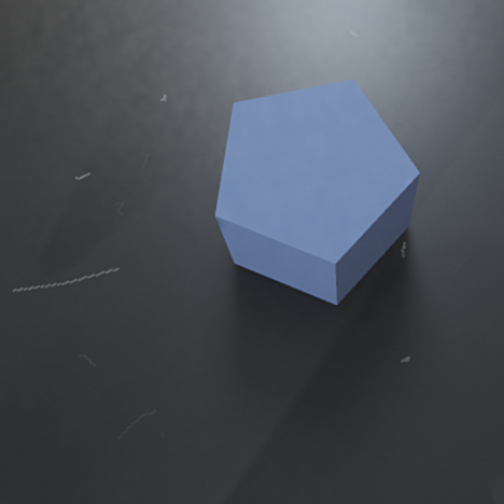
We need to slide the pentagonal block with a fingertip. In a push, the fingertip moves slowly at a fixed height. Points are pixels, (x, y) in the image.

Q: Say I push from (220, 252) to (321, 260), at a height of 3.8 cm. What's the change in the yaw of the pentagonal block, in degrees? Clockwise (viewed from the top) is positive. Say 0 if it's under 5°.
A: -13
